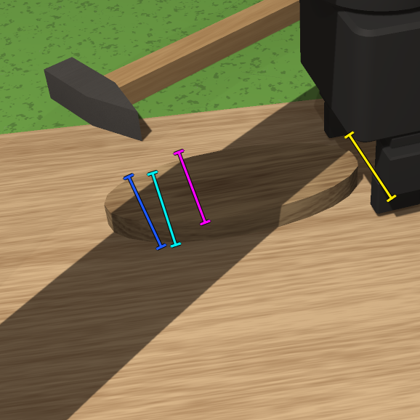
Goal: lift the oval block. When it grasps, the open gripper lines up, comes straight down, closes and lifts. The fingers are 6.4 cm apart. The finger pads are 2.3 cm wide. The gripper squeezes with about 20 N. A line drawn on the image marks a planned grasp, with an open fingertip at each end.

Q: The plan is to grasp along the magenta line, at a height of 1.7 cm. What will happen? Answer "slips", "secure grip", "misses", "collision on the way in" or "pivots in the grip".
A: misses
